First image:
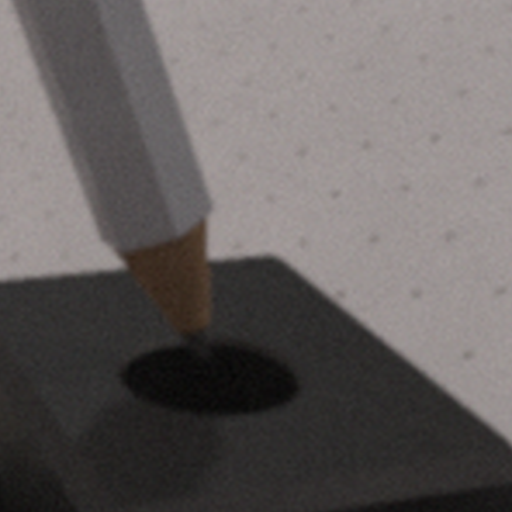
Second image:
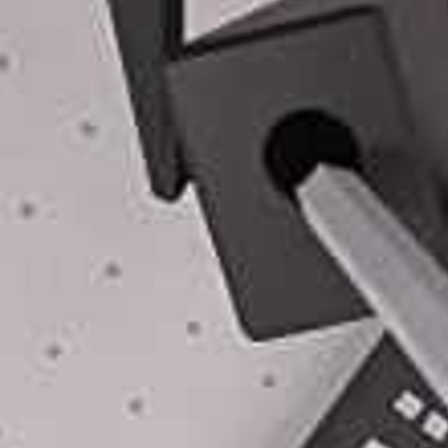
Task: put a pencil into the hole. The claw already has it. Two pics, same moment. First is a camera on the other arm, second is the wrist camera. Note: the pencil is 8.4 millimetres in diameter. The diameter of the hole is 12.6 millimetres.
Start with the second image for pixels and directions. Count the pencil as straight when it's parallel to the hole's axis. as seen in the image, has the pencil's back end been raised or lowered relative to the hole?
it's been lowered.

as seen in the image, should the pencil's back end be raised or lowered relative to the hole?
it should be raised.

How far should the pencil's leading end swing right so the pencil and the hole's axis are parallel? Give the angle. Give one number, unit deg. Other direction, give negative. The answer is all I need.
21

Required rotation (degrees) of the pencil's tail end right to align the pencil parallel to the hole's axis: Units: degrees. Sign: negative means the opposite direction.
-21

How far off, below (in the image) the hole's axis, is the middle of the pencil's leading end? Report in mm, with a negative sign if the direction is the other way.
2.2

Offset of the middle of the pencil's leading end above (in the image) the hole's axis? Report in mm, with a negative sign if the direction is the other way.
-2.2
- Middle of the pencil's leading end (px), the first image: (204, 357)
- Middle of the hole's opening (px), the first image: (210, 373)
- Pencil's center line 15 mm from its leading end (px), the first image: (136, 166)
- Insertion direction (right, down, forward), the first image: [-0.04, 0.90, 0.42]
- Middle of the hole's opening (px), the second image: (312, 158)
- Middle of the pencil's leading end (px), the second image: (313, 176)
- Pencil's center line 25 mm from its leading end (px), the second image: (356, 228)
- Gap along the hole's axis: 0.3 mm
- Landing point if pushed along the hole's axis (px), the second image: (313, 175)
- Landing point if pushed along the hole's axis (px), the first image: (204, 360)

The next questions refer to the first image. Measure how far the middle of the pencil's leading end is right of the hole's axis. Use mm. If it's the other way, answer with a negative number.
-0.5
